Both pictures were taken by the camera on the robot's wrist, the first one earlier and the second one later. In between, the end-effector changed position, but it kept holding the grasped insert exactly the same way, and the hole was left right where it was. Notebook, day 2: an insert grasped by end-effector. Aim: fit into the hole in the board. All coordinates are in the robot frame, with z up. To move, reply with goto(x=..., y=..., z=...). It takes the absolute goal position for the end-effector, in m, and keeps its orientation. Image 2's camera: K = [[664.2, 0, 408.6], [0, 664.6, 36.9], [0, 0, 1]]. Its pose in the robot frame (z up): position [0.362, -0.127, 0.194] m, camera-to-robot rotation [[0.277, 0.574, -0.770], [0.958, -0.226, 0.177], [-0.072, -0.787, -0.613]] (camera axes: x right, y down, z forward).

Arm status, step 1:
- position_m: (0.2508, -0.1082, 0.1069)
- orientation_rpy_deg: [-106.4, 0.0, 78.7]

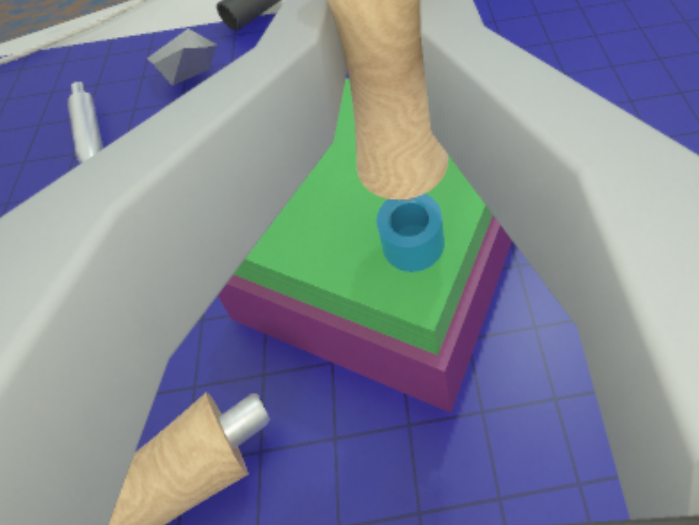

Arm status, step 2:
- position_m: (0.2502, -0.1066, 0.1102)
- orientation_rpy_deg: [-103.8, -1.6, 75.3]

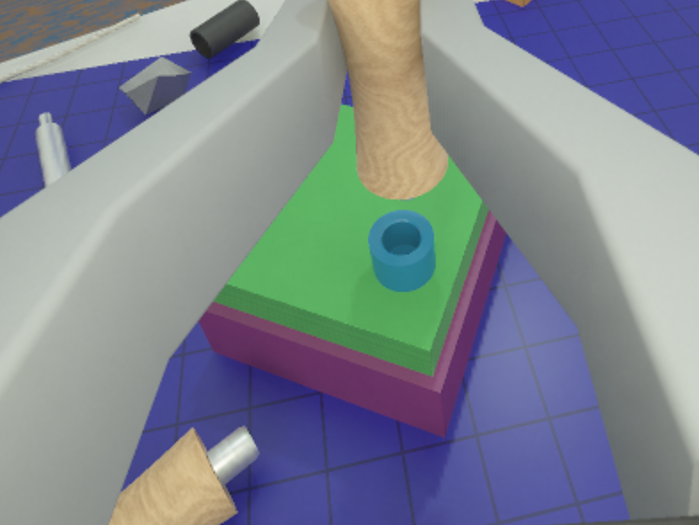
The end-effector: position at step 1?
(0.2508, -0.1082, 0.1069)
